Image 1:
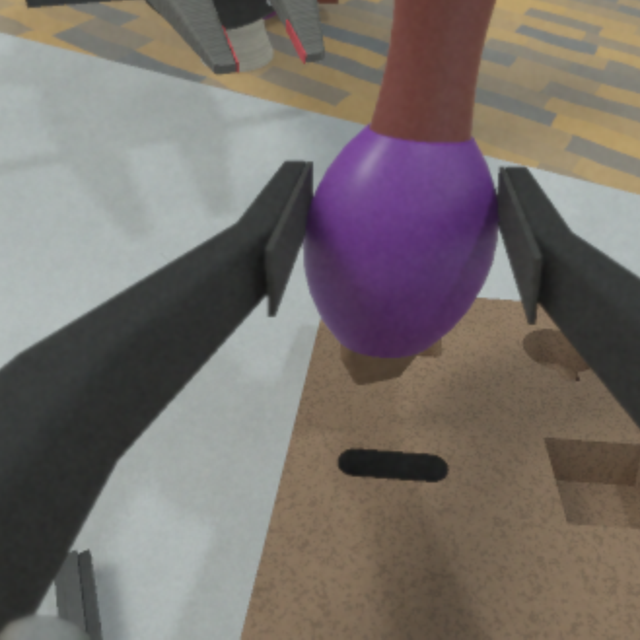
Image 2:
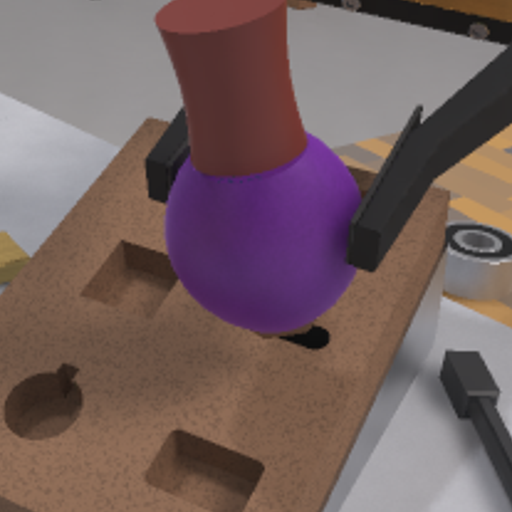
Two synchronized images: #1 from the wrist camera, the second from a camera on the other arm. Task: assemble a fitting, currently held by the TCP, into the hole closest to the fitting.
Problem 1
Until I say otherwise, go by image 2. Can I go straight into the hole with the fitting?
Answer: Not yet. Tilt the fitting's tail end 5 degrees right, pivoting on its tip. Roll it 31 degrees clockwise, as seen from its tail end. Move the fitting 11 mm farther from the camera. Then guide it straight in.
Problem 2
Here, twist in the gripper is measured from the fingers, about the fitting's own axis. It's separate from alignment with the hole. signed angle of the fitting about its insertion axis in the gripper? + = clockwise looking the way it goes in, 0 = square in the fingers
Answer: -31°
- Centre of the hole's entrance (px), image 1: [393, 464]
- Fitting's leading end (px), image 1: [377, 377]
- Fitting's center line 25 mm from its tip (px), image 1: [397, 266]
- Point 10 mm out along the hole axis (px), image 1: [397, 421]
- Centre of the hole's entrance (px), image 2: [286, 328]
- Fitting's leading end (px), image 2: [284, 331]
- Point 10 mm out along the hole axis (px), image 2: [284, 301]
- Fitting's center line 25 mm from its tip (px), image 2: [269, 254]
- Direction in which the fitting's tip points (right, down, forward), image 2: [0.22, 0.68, 0.70]
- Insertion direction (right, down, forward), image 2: [0.13, 0.68, 0.73]
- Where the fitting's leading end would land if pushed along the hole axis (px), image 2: [286, 364]
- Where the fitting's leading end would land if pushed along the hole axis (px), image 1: [373, 427]
